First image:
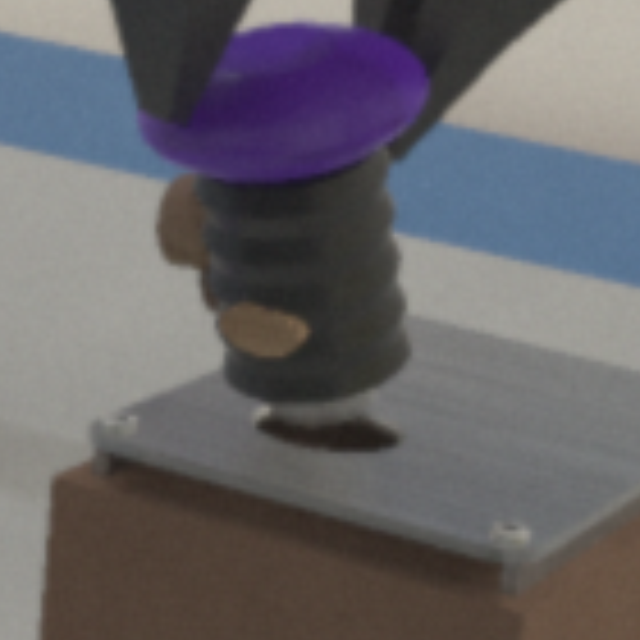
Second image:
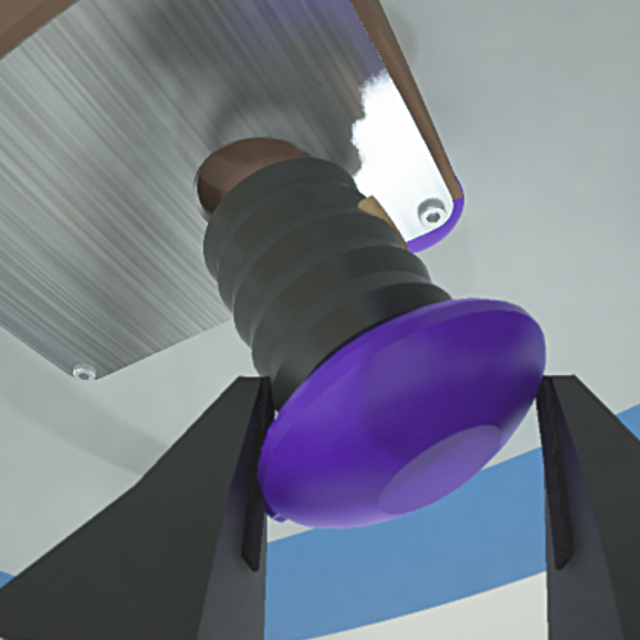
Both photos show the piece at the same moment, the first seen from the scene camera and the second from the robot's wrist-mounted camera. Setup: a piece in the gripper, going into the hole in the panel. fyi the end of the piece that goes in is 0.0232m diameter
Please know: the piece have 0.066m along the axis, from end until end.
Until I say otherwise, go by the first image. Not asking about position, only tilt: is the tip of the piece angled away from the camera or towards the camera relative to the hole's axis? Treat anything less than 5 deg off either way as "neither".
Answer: away
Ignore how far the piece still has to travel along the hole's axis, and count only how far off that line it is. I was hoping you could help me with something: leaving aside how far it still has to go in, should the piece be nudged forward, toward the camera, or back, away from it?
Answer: back
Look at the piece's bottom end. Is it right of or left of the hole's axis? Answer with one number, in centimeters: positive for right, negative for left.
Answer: -0.2
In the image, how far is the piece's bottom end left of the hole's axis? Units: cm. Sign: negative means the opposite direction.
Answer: 0.2
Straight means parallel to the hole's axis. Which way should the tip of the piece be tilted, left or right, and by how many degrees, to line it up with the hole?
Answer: Left, 13 degrees
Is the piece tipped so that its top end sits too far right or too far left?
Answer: left
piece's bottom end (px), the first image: (322, 399)
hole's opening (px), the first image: (328, 427)
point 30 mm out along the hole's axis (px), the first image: (348, 263)
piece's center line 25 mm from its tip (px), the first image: (305, 273)
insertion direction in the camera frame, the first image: [-0.10, 0.91, 0.40]
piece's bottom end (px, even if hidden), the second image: (269, 207)
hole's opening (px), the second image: (258, 191)
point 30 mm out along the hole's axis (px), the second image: (265, 300)
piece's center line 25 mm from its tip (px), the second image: (320, 286)
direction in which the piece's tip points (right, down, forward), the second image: [-0.47, -0.64, 0.61]
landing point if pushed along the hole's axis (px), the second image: (268, 190)
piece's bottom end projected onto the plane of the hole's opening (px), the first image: (319, 428)
